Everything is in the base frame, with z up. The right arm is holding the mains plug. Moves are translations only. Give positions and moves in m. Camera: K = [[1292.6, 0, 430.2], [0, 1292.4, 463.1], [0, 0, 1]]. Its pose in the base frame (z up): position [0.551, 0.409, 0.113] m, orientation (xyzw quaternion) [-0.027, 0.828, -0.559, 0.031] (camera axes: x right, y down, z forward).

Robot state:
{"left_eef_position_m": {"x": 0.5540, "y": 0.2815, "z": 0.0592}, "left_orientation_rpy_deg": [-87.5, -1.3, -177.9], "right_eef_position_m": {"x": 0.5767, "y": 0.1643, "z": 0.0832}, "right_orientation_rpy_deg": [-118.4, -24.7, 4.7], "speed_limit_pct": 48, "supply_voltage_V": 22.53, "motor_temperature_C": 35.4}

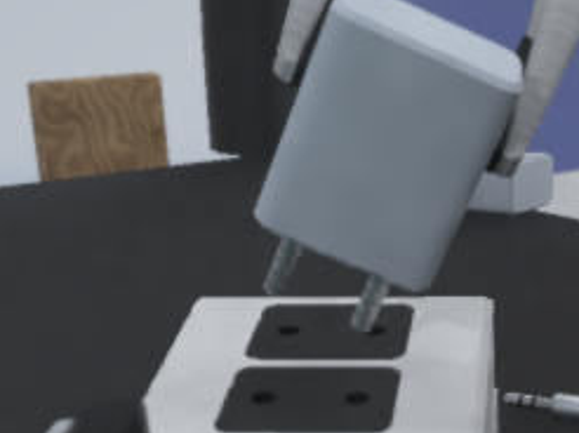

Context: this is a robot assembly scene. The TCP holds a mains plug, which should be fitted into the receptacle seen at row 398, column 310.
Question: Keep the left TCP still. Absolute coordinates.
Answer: {"x": 0.5540, "y": 0.2815, "z": 0.0592}
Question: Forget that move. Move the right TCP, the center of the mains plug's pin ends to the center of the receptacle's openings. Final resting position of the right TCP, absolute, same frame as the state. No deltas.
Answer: {"x": 0.5771, "y": 0.1747, "z": 0.0677}
